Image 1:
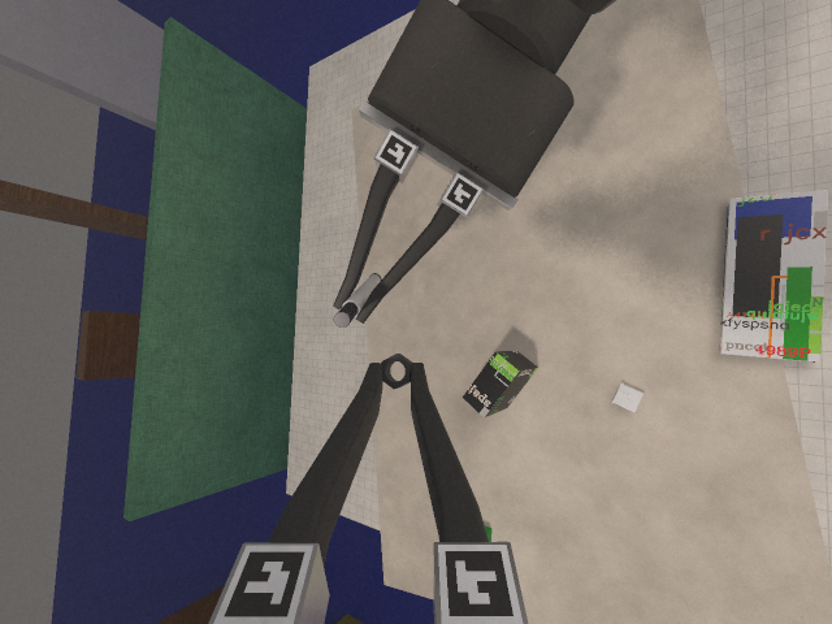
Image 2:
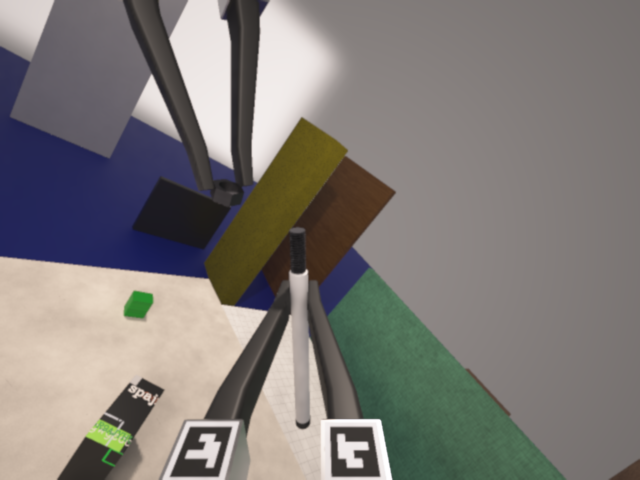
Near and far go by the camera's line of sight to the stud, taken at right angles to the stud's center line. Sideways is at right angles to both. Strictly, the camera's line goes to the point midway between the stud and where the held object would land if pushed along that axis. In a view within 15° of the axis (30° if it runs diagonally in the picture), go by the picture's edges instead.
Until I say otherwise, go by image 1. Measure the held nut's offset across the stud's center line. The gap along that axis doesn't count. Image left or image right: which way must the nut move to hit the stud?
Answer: Image left

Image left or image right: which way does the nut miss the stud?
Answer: Image right

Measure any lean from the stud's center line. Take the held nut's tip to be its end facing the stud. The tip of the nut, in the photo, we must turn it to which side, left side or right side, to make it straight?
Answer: left

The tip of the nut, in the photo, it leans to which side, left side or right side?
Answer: right

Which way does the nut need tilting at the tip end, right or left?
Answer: Left

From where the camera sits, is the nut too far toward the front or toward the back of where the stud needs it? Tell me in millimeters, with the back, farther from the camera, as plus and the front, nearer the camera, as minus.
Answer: +6.7 mm

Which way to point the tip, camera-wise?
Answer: Toward the camera.

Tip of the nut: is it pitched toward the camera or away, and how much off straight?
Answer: Away, 13°

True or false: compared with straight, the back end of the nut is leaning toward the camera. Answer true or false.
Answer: true
